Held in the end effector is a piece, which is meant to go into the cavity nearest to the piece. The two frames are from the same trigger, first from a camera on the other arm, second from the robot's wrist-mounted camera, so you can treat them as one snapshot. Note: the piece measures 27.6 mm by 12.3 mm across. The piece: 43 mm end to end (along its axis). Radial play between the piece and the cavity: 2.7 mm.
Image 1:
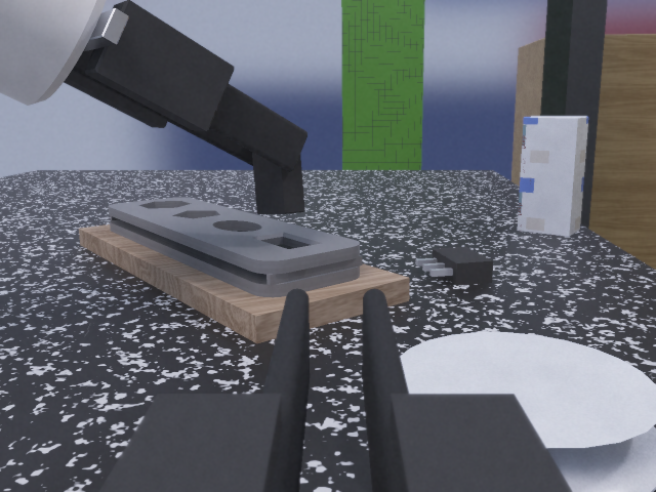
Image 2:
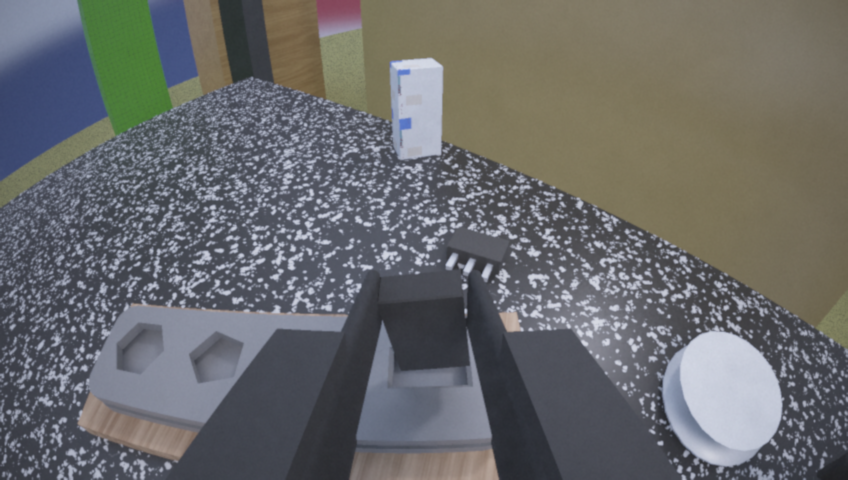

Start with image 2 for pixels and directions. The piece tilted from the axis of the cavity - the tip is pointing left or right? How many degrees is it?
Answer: 8.1° right

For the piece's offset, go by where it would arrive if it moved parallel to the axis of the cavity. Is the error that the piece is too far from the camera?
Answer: No

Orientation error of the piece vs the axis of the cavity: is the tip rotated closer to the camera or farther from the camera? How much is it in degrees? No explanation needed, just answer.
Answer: 1.1° closer

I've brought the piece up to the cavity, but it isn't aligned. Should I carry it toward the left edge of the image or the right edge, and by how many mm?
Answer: The left edge, 2.2 mm

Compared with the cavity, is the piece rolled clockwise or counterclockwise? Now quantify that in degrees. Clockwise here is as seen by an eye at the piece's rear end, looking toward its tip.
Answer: 0.9° clockwise

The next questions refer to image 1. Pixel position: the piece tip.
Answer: (280, 213)

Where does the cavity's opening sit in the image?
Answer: (285, 240)

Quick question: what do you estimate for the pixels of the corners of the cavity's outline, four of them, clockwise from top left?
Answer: (255, 237), (282, 233), (317, 243), (289, 248)

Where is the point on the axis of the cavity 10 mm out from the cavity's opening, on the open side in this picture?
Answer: (285, 221)

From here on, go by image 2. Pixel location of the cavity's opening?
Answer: (429, 366)

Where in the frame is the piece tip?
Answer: (435, 356)

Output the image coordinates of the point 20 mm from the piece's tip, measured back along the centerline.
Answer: (428, 328)

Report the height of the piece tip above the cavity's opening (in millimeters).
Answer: 15.4

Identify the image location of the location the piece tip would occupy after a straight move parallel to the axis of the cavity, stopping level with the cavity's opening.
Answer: (434, 374)

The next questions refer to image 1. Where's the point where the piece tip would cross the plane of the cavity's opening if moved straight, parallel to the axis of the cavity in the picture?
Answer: (281, 241)

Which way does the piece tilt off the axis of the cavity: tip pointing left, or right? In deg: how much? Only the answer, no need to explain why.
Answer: 3.1° right

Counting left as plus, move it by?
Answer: -2.4 mm

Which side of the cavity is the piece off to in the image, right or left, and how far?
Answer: Left, 2.4 mm
